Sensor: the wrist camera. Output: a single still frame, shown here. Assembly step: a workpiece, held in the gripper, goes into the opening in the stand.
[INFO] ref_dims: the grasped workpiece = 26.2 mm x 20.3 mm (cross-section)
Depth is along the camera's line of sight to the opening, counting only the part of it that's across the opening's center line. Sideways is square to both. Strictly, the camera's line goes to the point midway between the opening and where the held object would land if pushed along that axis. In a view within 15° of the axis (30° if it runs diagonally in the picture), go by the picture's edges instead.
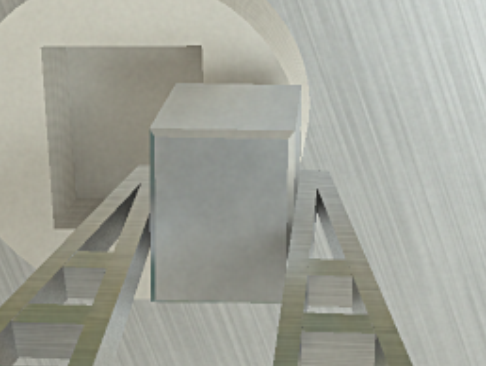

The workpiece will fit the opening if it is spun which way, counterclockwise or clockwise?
counterclockwise
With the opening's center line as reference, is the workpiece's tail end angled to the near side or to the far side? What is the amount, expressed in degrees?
Near side, 2°
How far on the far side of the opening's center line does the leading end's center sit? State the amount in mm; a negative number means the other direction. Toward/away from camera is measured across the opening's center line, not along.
-10
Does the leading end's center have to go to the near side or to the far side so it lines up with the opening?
Far side
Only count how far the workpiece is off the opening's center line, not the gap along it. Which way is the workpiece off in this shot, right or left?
It's off to the right.
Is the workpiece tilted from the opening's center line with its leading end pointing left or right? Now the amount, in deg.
Left, 1°
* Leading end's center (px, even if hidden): (239, 158)
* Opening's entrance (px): (126, 139)
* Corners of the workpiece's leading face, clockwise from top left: (182, 86), (296, 88), (293, 228), (182, 227)
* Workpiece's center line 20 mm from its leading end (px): (222, 216)
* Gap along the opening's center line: 8 mm
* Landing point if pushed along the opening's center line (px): (246, 138)
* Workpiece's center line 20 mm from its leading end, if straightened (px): (217, 218)
